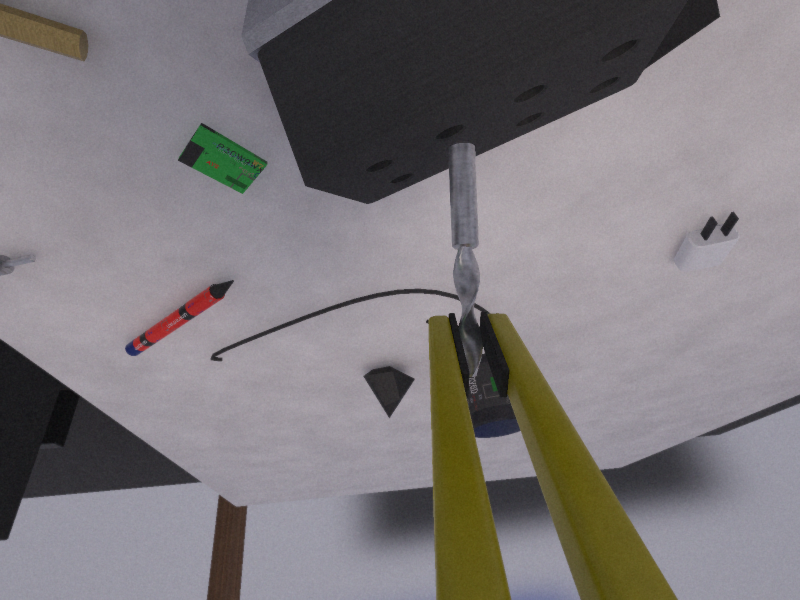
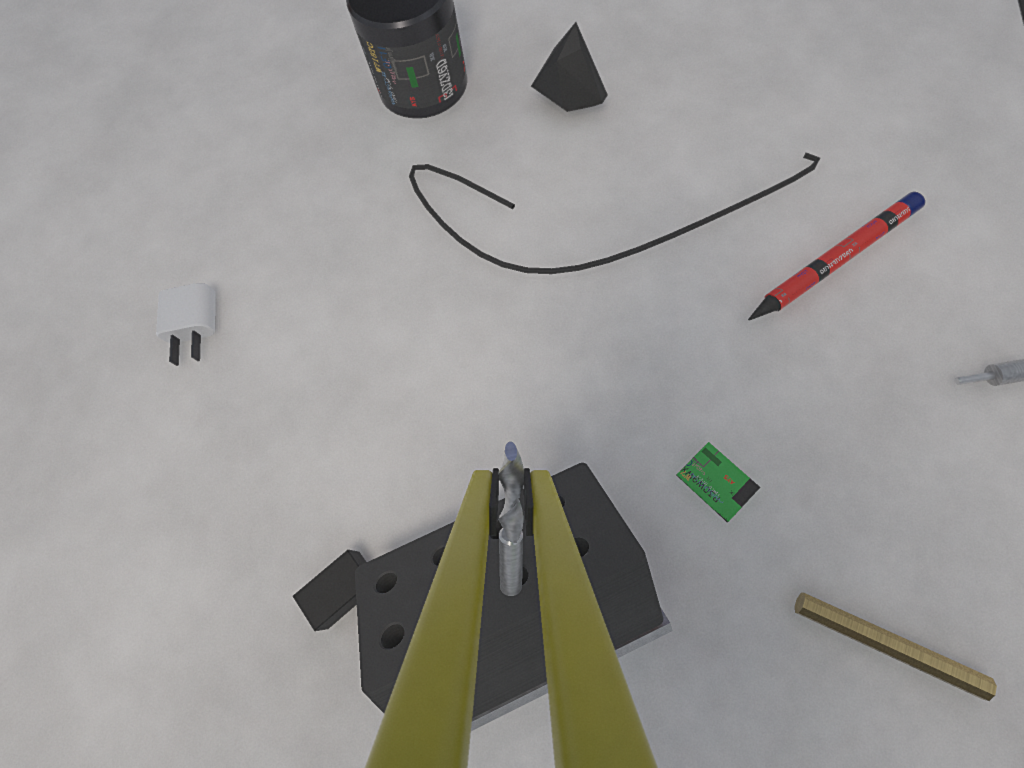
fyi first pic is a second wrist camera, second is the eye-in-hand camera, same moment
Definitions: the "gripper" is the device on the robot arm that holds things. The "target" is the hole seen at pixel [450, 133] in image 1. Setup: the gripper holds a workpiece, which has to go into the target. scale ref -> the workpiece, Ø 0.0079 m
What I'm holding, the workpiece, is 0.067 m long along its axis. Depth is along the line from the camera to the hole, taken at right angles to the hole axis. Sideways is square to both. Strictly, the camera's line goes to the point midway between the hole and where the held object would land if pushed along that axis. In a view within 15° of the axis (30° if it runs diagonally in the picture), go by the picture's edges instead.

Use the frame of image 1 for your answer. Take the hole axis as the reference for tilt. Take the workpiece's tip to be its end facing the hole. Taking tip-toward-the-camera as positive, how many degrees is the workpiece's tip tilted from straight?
-6.1 degrees
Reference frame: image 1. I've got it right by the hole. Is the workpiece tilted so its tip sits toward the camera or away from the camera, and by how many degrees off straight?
Tip away from the camera, 6.1°
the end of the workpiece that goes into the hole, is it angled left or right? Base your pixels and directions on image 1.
right
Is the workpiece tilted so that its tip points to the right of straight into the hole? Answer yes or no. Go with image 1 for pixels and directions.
yes
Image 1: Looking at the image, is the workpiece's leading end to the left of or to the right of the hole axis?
right
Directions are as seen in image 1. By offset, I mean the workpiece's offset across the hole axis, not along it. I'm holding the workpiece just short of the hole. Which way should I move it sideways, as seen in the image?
Left.
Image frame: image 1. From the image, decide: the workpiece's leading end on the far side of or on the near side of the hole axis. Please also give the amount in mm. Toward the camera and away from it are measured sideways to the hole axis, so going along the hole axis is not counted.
near side, 10 mm
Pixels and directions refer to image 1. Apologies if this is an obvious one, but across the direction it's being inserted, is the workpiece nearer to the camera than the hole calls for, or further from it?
nearer
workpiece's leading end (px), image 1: [461, 145]
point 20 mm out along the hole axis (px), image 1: [471, 193]
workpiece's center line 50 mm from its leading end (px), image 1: [468, 315]
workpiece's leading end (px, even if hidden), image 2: [511, 587]
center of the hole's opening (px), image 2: [516, 575]
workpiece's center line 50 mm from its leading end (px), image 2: [510, 492]
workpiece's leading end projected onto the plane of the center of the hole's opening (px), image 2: [517, 599]
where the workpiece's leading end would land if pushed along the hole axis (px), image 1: [452, 121]
